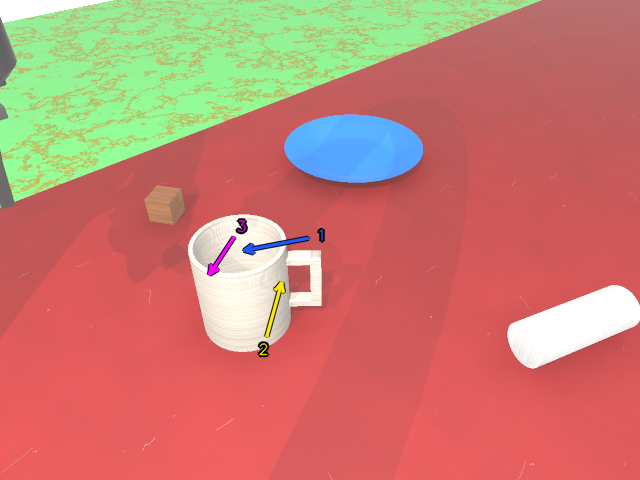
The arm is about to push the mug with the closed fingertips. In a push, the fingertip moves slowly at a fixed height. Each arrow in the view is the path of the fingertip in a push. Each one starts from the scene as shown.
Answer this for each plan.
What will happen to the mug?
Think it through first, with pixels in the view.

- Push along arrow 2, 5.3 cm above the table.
Center of mass: (251, 288)
Path: (266, 335) to (281, 283)
Looking along the push, its line passes 2.9 cm right of the center of mass.
Pushing on the right turns it counterclockwise.
Answer: It slides, and turns counterclockwise by about 30° (seen from above).

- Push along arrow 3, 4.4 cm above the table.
Center of mass: (251, 288)
Path: (233, 237) to (209, 273)
Looking along the push, its line passes 3.7 cm right of the center of mass.
Pushing on the right turns it counterclockwise.
Answer: It slides, and turns counterclockwise by about 45° (seen from above).
